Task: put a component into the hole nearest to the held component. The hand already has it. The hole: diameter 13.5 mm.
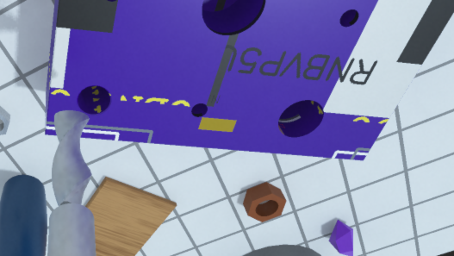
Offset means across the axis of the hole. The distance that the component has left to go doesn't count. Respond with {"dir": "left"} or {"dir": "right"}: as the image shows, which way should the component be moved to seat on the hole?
{"dir": "right"}
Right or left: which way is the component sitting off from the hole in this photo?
left
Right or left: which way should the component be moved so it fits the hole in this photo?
right
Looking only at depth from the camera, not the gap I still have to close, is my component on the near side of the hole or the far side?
It's on the near side.
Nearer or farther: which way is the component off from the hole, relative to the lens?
Nearer
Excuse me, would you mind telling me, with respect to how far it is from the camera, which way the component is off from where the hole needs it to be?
Too near the camera
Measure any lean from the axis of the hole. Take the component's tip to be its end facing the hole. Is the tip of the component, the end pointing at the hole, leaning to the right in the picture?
Yes
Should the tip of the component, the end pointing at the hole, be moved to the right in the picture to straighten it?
No
